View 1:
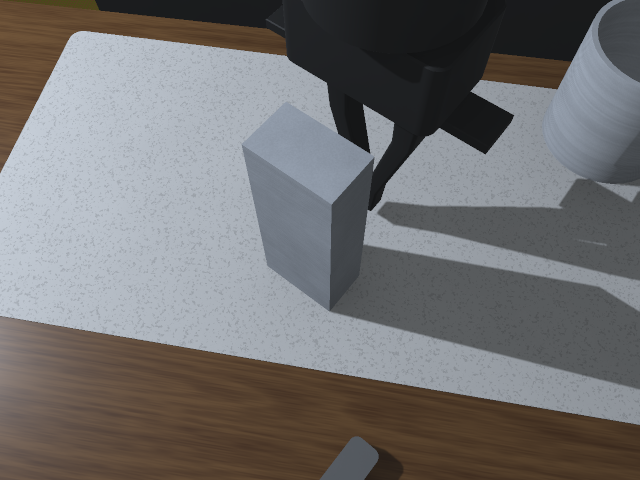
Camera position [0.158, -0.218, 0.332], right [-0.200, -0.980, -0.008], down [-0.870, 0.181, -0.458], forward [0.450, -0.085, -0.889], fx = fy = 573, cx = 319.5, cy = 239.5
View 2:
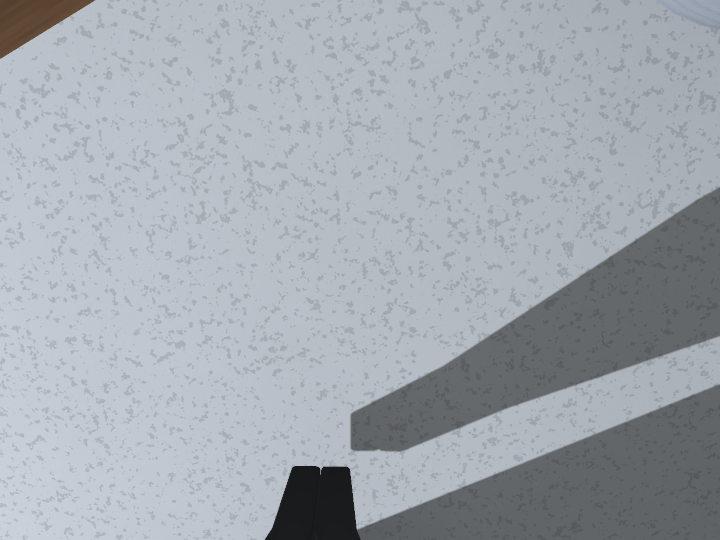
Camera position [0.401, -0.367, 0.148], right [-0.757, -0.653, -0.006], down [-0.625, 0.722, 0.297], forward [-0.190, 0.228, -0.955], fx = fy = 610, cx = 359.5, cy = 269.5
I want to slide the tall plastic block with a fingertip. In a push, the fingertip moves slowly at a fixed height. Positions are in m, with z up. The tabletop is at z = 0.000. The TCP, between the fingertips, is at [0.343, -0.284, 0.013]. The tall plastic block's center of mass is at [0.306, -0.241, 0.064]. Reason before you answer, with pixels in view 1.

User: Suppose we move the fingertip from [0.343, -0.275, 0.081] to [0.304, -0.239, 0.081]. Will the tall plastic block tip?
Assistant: Center of mass: [310, 221]
Path: [359, 136] to [306, 208]
The push is 0.081 m up, and the edge of the base is 0.015 m past the center of mass.
Tipping takes table friction over about 0.2, and most tables have more.
Answer: Yes
